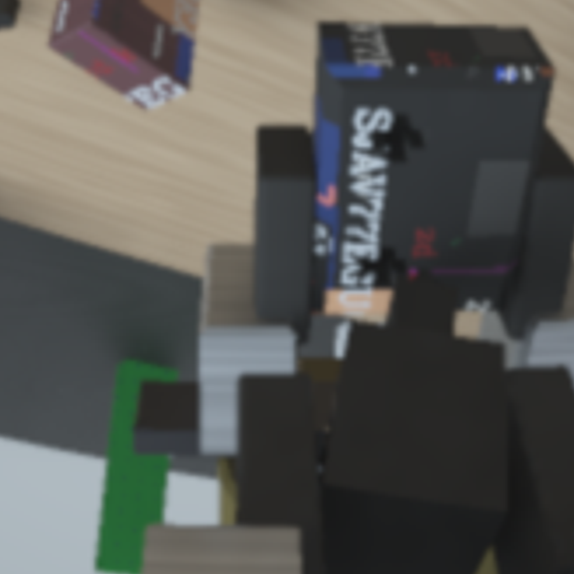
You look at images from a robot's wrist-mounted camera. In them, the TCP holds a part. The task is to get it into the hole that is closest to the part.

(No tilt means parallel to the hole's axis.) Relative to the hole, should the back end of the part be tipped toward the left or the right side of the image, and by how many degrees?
Toward the right side, 11 degrees
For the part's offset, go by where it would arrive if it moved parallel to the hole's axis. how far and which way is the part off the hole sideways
4.6 mm right
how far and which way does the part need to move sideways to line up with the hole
4.6 mm left
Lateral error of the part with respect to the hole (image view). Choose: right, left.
Right
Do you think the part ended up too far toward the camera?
No
